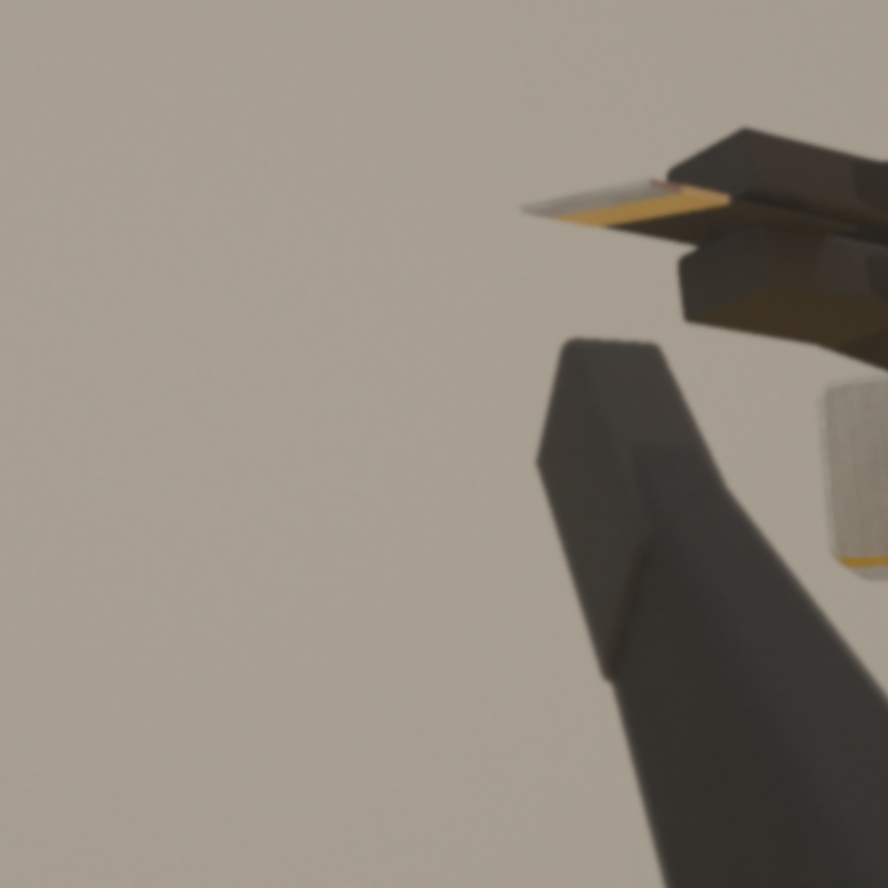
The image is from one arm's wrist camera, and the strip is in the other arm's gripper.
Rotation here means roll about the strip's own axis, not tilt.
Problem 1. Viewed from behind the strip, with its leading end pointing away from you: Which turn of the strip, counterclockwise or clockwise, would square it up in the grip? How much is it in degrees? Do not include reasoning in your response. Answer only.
Clockwise, 14°

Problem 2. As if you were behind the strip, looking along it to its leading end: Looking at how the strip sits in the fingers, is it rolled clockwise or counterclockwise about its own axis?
Counterclockwise

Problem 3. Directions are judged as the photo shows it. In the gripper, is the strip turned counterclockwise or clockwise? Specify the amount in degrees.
Clockwise, 14°

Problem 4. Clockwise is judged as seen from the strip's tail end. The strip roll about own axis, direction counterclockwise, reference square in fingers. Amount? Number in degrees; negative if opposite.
+14
